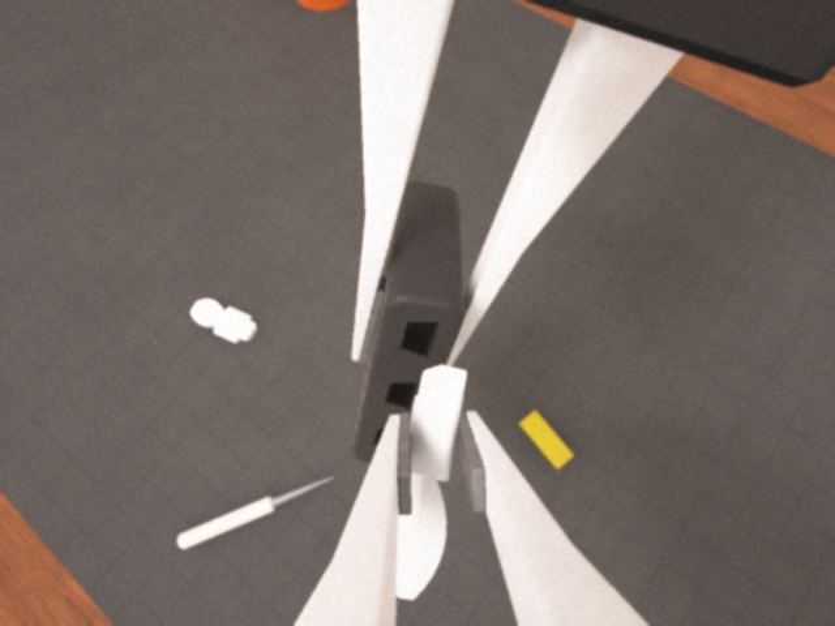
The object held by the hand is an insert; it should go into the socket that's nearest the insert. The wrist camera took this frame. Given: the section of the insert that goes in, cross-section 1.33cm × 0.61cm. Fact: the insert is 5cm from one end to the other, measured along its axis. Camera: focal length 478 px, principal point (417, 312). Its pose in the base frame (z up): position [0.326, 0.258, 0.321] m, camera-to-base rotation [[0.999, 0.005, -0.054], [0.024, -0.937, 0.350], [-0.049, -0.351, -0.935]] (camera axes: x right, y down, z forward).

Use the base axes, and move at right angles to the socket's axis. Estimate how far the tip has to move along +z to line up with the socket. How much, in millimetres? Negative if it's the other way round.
0.6

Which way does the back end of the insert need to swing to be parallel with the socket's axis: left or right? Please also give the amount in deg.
right, 9.8 degrees

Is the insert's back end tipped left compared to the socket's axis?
yes

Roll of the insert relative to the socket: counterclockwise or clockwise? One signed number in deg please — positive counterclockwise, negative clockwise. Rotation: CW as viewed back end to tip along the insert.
-15.9

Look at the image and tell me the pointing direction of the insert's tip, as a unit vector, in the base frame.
[0.18, 0.98, -0.02]

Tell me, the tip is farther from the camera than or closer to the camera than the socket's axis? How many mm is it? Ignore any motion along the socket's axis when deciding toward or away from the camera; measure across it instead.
farther, 0.5 mm

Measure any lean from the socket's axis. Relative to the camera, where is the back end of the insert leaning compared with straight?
Away from the camera

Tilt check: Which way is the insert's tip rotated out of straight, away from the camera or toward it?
The tip is rotated 23.9° toward the camera.

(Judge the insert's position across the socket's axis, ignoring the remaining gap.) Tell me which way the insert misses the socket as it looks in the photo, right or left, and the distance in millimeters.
Right, 6.6 millimeters

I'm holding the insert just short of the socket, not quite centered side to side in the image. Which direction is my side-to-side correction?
Leftward.

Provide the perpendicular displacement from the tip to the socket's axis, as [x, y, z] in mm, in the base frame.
[-6.6, 0.3, 0.6]

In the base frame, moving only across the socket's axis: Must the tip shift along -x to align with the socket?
yes

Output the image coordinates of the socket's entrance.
(418, 339)

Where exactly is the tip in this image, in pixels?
(442, 371)

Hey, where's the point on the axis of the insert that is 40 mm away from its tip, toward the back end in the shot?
(408, 544)

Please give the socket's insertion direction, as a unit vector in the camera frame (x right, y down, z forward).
[0.04, -0.70, 0.71]

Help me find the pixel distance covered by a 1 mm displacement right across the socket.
3.8

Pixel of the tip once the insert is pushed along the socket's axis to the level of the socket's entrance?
(443, 341)

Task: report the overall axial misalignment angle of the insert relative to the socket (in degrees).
25.7 degrees
